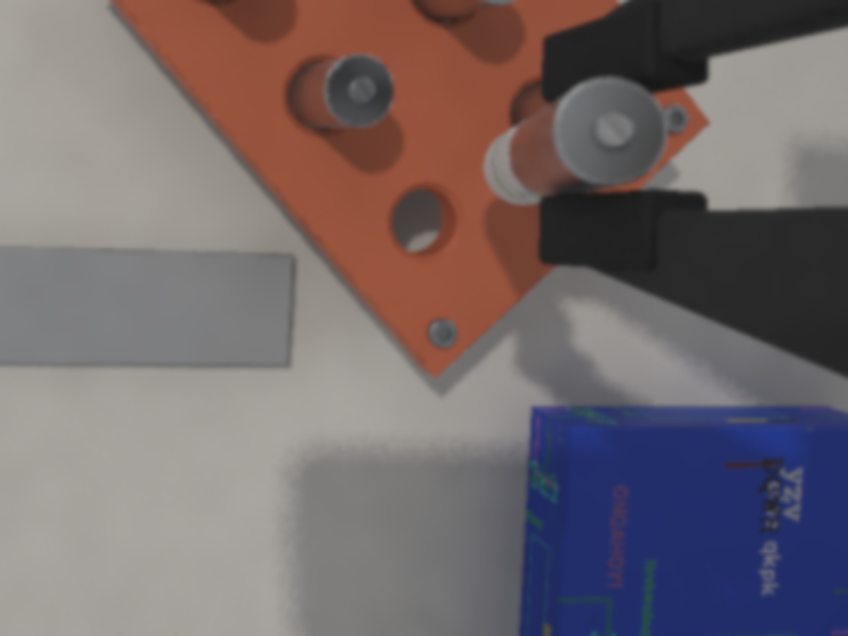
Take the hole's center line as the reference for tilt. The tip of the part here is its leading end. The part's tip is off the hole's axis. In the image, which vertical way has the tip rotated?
Down
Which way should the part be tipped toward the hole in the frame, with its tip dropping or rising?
rising
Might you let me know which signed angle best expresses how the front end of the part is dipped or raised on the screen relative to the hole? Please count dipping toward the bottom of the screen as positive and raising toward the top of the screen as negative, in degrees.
+4°
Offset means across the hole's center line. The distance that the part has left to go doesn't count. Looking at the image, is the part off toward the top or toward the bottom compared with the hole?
It's off toward the top of the image.
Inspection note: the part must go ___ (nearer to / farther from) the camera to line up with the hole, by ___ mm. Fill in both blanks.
Nearer to, 1.9 mm
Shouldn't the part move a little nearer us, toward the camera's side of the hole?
Yes
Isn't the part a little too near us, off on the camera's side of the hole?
No
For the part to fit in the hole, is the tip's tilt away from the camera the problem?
Yes
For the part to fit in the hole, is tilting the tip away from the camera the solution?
No
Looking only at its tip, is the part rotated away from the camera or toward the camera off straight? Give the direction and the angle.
Away from the camera, 18°
